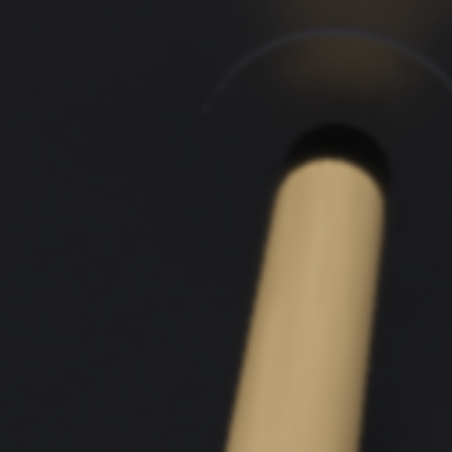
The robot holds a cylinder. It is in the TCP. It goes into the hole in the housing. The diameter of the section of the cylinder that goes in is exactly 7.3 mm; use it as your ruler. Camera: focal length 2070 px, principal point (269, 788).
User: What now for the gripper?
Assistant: Move the cylinder 1 mm away from the camera. Then push it straight in.
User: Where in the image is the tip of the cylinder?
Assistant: (329, 212)
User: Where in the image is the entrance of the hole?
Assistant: (336, 175)
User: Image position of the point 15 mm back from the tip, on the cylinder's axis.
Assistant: (312, 321)
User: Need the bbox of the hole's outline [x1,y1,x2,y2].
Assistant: [281, 122, 391, 227]
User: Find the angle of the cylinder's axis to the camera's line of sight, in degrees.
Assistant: 27
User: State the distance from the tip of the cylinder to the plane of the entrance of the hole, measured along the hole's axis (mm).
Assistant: 7
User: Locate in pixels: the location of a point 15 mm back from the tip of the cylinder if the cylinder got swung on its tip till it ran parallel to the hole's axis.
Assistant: (312, 321)
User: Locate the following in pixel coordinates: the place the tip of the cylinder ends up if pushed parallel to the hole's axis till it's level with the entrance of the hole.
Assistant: (336, 165)
